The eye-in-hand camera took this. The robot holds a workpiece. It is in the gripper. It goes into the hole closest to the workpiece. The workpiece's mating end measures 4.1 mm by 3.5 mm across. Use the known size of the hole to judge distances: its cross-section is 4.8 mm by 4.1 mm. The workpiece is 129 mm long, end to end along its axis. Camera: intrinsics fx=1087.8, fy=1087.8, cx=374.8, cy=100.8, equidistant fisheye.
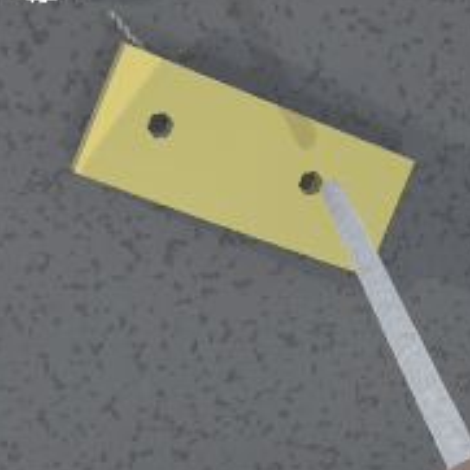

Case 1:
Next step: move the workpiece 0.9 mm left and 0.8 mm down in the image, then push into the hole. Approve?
Not yet. Swing the workpiece's tail end 7° right and 15° up in the image, pivoting on its tip. Twist it 2° counterclockwise, as seen from its tail end. Then make that move, and slide it straight in.
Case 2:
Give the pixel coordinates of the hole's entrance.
(310, 183)
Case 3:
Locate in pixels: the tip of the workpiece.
(331, 188)
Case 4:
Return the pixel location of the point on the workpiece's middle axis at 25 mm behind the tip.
(368, 265)
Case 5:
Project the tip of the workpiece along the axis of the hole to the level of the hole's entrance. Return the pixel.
(315, 178)
